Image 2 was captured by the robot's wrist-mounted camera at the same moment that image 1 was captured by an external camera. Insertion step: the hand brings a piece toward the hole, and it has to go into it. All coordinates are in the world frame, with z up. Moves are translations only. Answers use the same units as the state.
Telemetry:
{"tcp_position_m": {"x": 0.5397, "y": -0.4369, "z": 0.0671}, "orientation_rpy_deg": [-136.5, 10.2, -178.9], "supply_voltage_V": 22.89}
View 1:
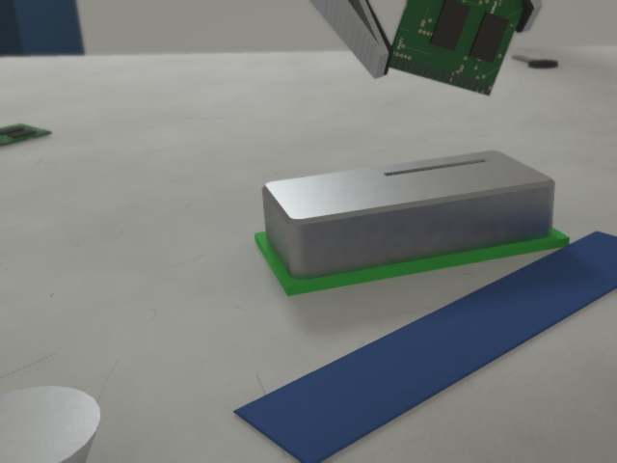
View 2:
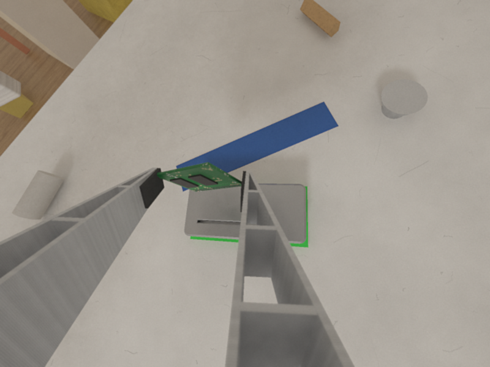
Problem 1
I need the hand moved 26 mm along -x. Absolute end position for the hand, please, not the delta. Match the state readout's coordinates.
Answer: {"x": 0.5137, "y": -0.4369, "z": 0.0671}
